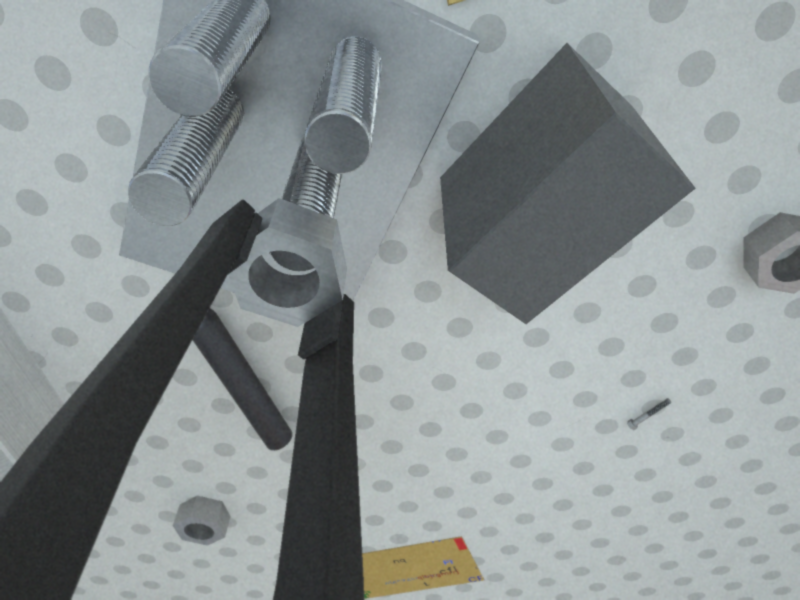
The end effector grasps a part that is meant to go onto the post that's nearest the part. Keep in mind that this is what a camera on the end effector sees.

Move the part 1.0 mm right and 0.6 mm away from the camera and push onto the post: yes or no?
Yes. It's already straight, so go ahead.

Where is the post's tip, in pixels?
(297, 248)

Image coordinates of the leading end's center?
(292, 248)

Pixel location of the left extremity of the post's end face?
(269, 240)

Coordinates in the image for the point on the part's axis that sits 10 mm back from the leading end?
(286, 271)

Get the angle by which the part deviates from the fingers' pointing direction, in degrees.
0

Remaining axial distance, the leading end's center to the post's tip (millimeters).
1.4 mm

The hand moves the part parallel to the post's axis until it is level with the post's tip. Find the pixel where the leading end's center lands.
(293, 245)
